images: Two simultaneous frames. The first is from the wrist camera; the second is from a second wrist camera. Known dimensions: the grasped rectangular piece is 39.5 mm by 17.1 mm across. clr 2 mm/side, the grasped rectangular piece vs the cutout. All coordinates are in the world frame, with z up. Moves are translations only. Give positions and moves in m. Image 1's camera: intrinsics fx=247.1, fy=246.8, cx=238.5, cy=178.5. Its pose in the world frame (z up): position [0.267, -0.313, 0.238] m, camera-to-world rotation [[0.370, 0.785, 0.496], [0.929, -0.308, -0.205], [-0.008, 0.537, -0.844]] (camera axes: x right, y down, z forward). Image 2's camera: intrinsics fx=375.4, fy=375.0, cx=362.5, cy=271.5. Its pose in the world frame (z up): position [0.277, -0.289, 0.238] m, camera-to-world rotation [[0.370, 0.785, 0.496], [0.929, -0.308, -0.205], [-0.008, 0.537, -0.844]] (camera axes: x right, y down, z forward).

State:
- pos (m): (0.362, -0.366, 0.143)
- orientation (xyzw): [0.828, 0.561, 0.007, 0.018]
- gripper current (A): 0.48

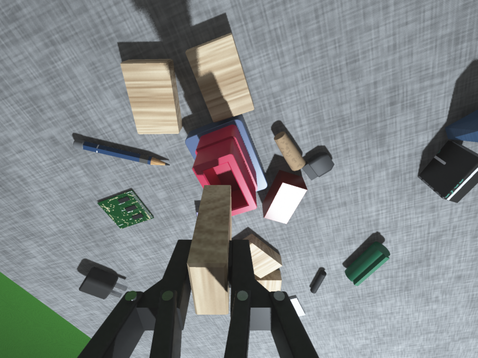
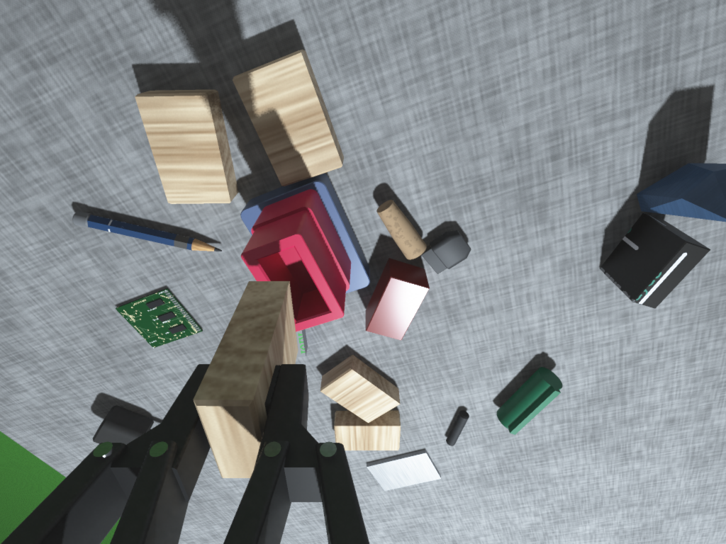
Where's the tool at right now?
(0.362, -0.366, 0.143)
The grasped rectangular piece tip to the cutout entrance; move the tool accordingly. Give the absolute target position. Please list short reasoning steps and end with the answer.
Now at (0.362, -0.366, 0.143)
Move by (0.007, 0.001, -0.031)
x: 0.362 + 0.007 = 0.369
y: -0.366 + 0.001 = -0.365
z: 0.143 - 0.031 = 0.112
Final answer: (0.369, -0.365, 0.112)
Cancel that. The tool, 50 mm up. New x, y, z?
(0.362, -0.366, 0.193)
